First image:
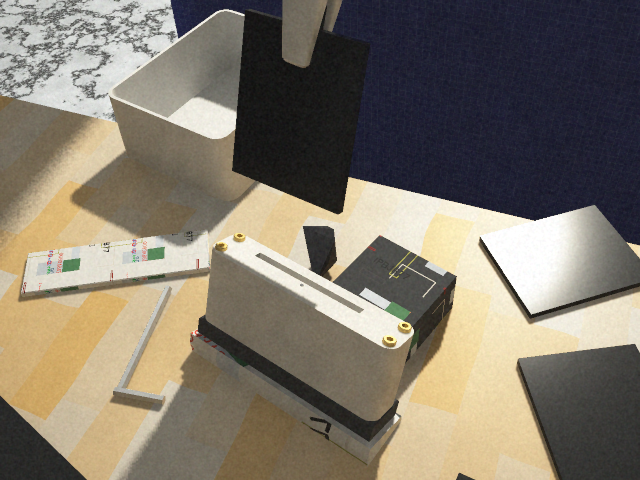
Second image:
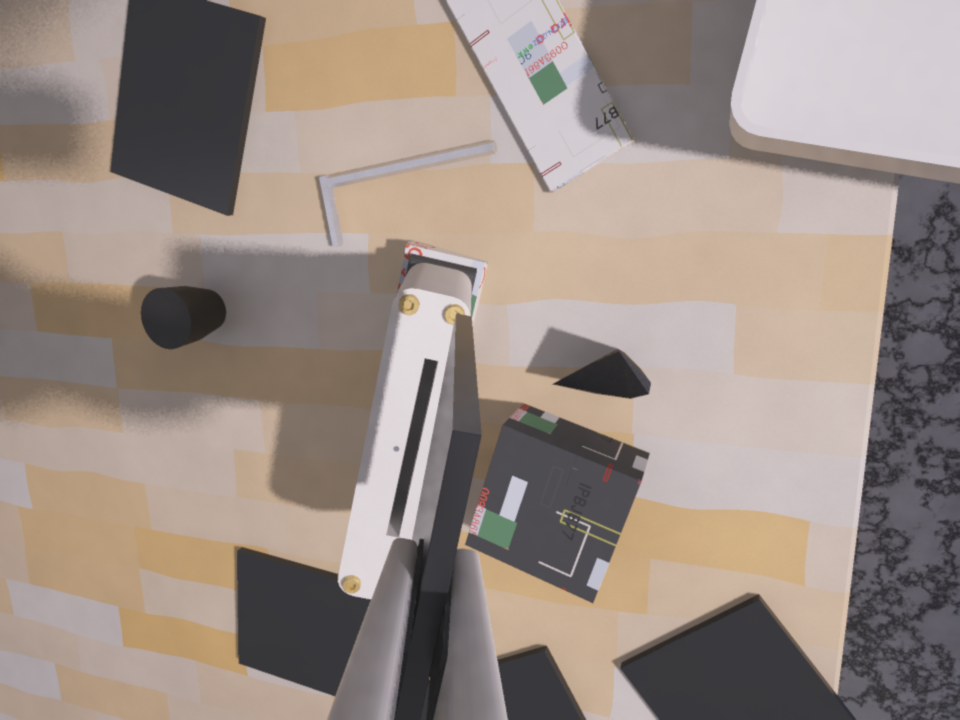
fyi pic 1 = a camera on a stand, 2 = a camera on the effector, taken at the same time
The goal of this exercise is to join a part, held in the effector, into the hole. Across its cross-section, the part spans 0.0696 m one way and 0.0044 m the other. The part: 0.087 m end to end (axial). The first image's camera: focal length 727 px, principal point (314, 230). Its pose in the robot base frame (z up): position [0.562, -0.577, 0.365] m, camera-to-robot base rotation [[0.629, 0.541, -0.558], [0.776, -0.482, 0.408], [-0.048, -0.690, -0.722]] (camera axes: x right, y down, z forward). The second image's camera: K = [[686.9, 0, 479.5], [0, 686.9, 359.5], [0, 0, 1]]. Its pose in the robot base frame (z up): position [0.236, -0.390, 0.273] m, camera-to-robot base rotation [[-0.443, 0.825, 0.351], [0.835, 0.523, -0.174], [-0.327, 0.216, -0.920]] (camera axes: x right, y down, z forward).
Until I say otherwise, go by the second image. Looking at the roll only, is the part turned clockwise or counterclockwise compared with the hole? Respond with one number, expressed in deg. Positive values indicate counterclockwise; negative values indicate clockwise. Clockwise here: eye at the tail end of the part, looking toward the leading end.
2

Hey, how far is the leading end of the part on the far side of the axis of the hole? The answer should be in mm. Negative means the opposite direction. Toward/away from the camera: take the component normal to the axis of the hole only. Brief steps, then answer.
The second image: leading end at (440, 432), hole at (411, 451)
The first image: leading end at (285, 191), hole at (307, 281)
Let g be the gap along the axis, d the offset away from the second image's camera, and s the offset to the right in the second image
s ≈ 8.0 mm
In the second image it looks -6.9 mm out along the axis: 0.44 g + 0.9 d - 0.03 s = -6.9
In the first image it looks 44.9 mm out along the axis: 0.83 g - 0.26 d + 0.49 s = 44.9
Solving: g = 40.8 mm, d = -27.3 mm
Answer: -27.3

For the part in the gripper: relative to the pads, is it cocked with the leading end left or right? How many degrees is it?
Left, 1 degree

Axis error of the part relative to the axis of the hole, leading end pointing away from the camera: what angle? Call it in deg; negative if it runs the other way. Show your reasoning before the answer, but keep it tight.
If it were straight, the part would be seen about 24° from end-on
It's seen about 22° from end-on
Its tail end leans 24 - 22 = 2° closer to the camera, so its leading end points farther from the camera
Answer: 2

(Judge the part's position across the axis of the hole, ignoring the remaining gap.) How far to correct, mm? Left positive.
8.0 mm

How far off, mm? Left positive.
-8.0 mm
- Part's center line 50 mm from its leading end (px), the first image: (296, 100)
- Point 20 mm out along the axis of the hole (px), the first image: (313, 250)
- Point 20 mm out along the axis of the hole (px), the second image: (405, 478)
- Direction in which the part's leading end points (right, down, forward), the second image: [-0.03, -0.27, 0.96]
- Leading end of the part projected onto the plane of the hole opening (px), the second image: (446, 383)
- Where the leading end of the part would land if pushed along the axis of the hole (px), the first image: (275, 255)

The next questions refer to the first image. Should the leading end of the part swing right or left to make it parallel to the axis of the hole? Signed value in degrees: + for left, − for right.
2
